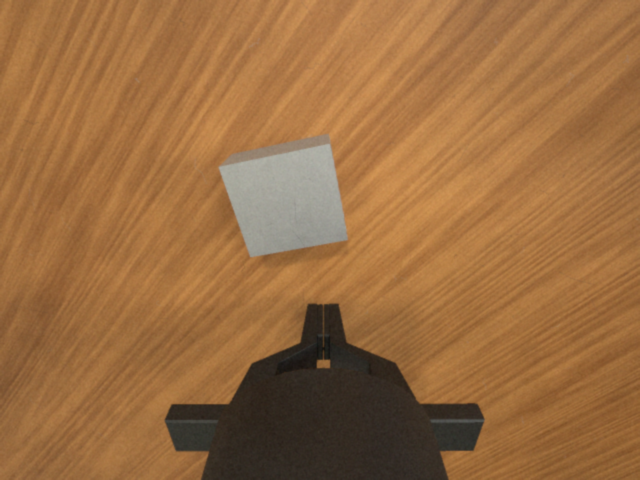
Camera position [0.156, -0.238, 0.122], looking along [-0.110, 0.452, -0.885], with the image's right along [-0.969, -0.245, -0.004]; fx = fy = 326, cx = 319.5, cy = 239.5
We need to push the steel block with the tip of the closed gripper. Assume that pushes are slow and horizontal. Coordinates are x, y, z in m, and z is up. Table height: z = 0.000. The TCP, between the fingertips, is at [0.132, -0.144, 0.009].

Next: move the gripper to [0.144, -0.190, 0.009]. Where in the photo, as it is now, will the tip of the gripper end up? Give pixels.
[321, 217]

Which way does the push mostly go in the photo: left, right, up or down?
up

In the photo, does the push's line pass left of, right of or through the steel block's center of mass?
Right of it

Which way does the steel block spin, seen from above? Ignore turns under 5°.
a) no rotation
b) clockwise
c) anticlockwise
c
